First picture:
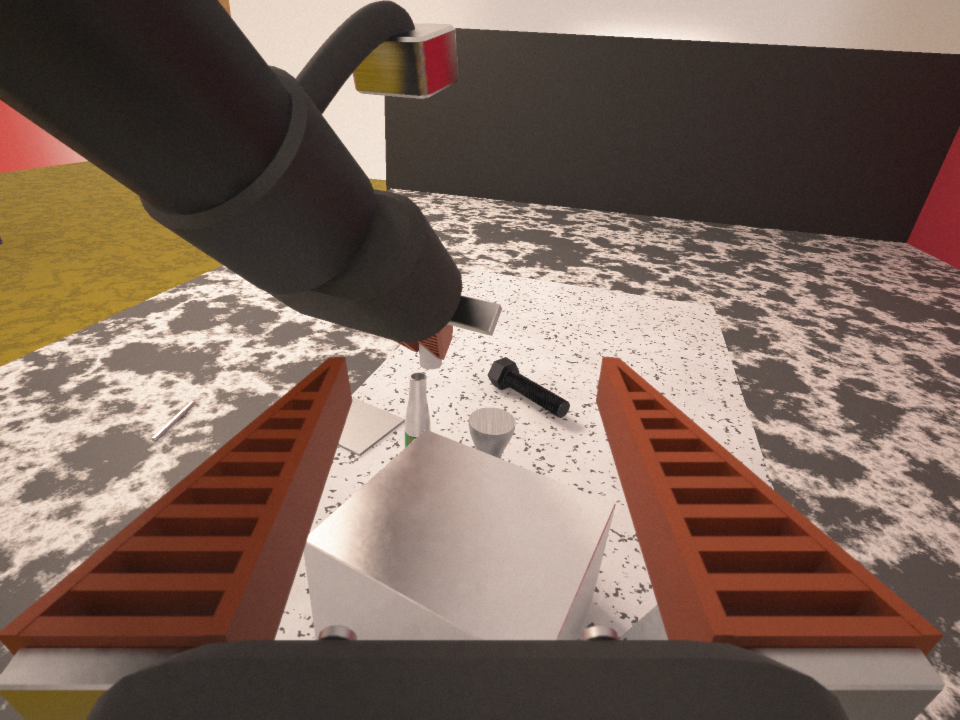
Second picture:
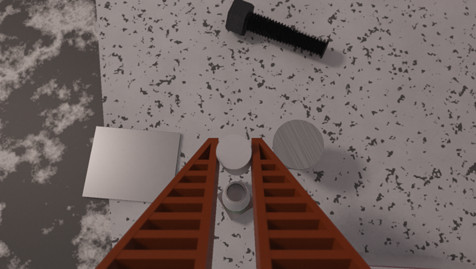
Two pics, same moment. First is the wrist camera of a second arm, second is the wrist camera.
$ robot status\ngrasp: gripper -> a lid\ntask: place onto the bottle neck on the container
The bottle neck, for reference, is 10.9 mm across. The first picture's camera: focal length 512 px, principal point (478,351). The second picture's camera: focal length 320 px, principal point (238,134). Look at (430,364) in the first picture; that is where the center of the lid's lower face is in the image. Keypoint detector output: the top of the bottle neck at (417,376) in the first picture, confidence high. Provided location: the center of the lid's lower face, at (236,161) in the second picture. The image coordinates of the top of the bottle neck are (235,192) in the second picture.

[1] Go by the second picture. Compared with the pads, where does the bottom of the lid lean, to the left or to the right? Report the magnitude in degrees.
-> right, 2°
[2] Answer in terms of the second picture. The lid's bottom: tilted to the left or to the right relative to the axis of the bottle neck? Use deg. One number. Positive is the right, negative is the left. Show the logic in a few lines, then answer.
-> Bottom at (236,161)
20 mm back along its center line: (234,155)
If it were straight, that would be at (236,153)
The difference has a component of 1.7 px to the left
At about 2.28 px/mm, that's 1.7 / 2.28 = 0.7 mm
Its rear end leans asin(0.7 / 20) = 2° that way, so its bottom points to the right
Final answer: 2
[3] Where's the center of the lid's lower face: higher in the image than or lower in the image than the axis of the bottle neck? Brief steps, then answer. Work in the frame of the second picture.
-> Bottom at (236,161), bottle neck at (235,192)
Gap along the axis ≈ 1.6 mm
Pushed straight on, it lands at (236,161)
Its miss has a component of 30.6 px toward the top of the picture
Scale that way ≈ 2.01 px/mm
Offset = 30.6 / 2.01 = 15.2 mm
Final answer: higher
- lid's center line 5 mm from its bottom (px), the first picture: (430,357)
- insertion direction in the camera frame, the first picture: [-0.06, 0.88, 0.46]
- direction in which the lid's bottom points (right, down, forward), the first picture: [-0.01, 0.88, 0.48]
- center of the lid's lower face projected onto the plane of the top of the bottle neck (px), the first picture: (430,366)
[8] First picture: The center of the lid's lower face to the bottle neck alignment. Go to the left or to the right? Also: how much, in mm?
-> left, 8.2 mm
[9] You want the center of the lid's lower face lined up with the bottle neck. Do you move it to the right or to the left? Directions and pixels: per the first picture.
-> left
